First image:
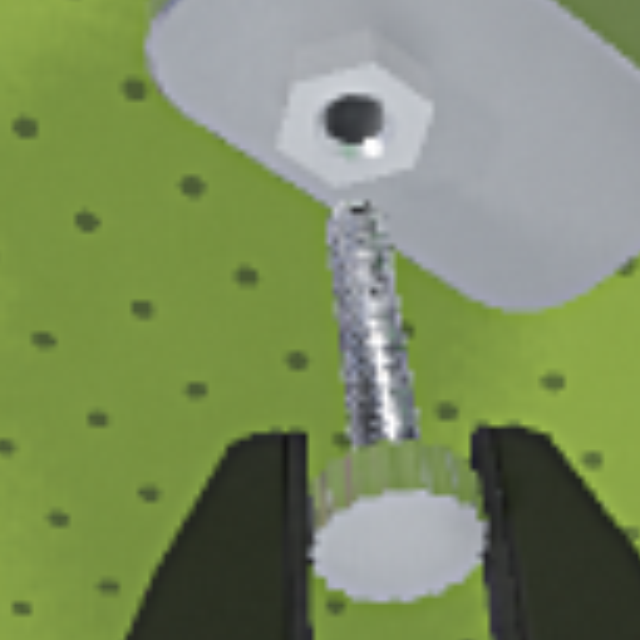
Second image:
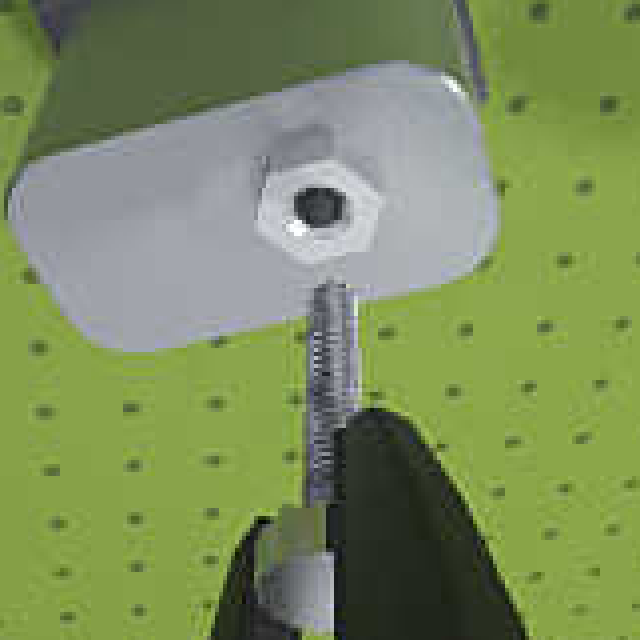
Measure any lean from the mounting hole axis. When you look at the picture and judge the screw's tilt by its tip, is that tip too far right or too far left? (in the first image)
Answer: The tip is too far left.
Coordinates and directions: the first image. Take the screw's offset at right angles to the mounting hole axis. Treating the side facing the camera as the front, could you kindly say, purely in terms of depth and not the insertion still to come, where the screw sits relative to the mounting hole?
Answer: In front of it
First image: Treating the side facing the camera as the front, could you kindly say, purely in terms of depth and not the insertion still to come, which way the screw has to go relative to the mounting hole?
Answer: Toward the back
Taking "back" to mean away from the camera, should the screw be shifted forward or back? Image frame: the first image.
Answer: back
